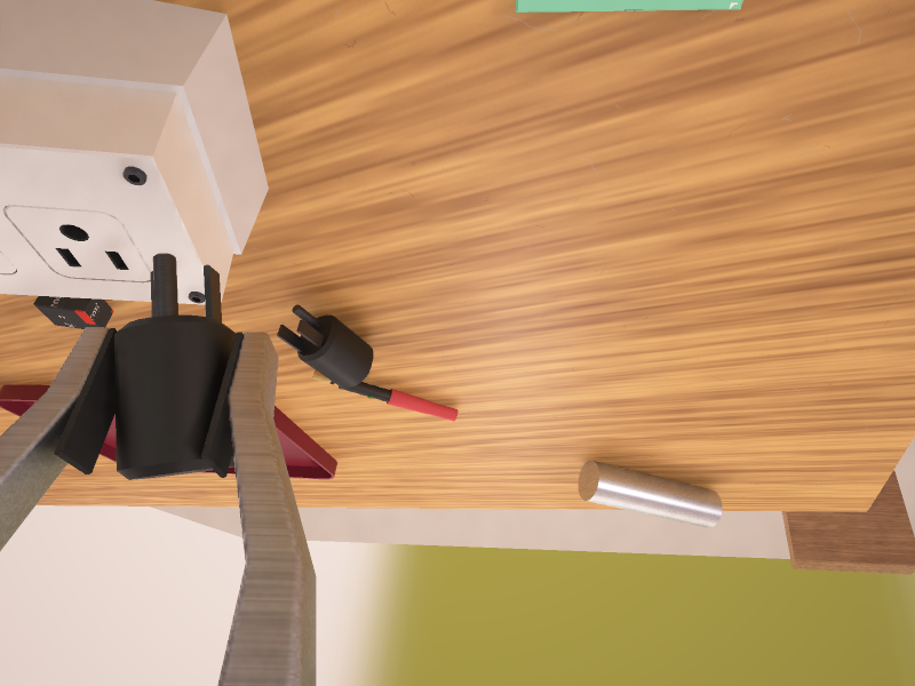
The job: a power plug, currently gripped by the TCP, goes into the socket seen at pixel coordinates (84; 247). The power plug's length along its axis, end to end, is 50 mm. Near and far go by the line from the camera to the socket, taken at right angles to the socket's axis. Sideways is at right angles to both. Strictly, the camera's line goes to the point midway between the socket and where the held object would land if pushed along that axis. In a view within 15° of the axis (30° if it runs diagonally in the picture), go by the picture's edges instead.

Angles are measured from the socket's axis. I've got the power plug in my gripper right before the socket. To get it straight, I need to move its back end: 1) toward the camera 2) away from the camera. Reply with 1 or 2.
1
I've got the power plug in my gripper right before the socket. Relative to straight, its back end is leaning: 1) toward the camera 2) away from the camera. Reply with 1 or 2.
2
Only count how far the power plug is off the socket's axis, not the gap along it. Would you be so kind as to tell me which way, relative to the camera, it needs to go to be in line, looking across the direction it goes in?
Away from the camera
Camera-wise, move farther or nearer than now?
Farther
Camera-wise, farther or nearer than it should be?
Nearer
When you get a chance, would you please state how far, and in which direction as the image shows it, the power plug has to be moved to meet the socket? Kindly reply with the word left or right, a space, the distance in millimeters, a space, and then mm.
left 20.0 mm
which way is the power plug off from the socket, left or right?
right
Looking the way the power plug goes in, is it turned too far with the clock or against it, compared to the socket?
Against it
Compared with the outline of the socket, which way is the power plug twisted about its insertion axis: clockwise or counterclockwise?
It's twisted counterclockwise.
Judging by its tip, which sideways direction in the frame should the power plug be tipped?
Right
